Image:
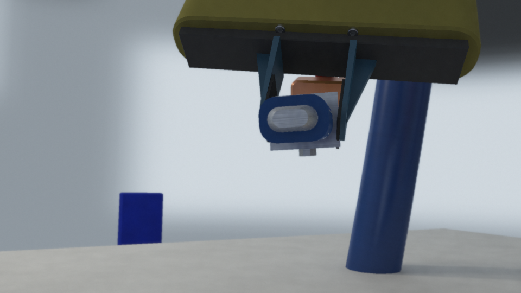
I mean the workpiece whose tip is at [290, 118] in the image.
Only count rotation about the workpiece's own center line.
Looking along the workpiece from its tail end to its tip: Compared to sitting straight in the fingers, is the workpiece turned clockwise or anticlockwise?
Clockwise
